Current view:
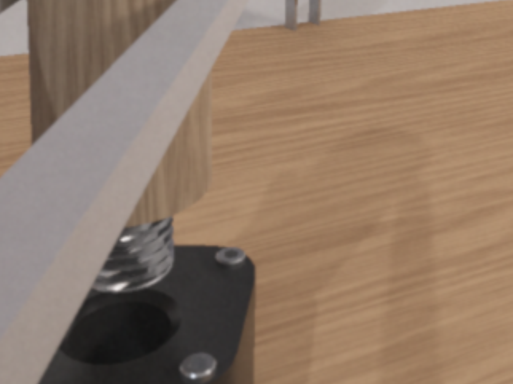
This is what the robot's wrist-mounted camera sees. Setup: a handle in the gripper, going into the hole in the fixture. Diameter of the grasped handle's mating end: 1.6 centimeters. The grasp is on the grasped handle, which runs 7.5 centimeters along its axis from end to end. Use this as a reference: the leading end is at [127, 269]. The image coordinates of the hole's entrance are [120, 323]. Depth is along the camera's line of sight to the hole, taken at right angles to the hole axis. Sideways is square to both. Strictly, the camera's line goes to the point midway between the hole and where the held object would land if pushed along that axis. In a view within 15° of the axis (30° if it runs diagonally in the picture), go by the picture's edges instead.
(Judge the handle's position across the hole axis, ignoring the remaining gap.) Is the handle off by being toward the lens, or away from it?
Away from the lens, 6.4 mm.
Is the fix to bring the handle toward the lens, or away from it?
Toward the lens, 6.4 mm.
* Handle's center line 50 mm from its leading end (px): [122, 2]
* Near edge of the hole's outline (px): [120, 356]
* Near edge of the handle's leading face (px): [127, 293]
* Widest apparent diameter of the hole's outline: 106 px
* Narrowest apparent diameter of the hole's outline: 60 px
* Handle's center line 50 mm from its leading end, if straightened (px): [121, 2]
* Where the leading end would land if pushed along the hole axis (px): [127, 299]
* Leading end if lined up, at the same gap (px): [119, 292]
